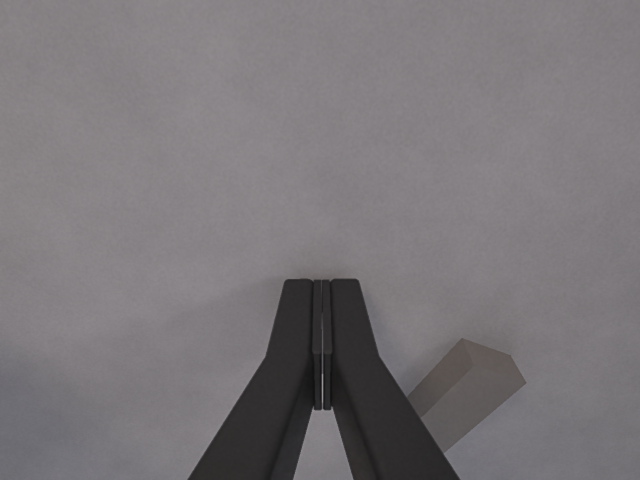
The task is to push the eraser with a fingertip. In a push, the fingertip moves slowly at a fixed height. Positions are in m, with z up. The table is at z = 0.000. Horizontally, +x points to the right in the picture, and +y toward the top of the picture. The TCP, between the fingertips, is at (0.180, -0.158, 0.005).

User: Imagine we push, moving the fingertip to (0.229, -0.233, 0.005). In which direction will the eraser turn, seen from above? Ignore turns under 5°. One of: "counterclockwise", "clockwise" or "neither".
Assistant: counterclockwise

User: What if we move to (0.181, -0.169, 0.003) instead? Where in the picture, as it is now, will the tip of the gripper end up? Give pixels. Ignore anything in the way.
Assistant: (324, 328)

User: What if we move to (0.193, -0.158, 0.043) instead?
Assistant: (381, 425)

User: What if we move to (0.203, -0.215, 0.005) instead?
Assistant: (379, 415)
